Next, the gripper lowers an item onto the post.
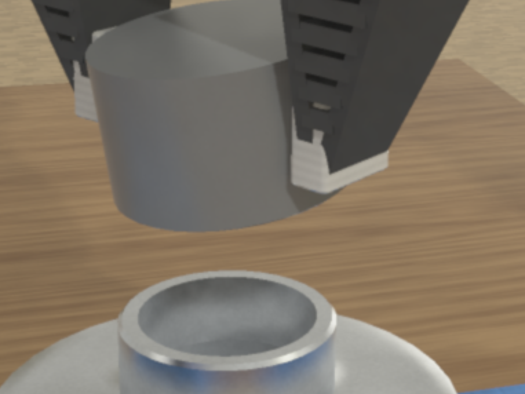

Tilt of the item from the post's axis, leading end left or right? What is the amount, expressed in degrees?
8° right

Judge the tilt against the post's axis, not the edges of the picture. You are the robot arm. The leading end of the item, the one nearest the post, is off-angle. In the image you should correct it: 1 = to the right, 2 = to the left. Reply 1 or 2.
2

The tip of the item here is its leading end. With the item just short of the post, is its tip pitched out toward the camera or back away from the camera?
Back away from the camera

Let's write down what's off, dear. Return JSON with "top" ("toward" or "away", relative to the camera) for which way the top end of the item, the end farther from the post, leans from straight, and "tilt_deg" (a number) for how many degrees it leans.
{"top": "toward", "tilt_deg": 2}

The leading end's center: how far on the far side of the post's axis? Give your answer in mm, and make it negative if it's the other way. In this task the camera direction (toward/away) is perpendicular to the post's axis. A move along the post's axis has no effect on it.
1.7

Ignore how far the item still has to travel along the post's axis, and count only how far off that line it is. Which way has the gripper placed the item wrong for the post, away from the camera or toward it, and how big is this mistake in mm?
Away from the camera, 1.7 mm.

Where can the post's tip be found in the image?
(228,314)

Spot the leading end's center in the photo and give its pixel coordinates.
(237,177)

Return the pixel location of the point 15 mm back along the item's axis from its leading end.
(224,97)

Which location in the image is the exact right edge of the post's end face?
(332,312)

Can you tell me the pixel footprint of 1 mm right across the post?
5.6

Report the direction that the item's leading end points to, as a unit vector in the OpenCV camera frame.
[0.10, 0.92, 0.37]

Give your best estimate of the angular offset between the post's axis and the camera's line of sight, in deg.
64

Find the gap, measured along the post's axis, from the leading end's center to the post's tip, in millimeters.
25.4

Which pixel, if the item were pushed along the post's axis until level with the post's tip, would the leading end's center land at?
(236,309)

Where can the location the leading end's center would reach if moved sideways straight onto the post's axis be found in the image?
(227,181)

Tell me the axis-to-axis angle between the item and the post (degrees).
9
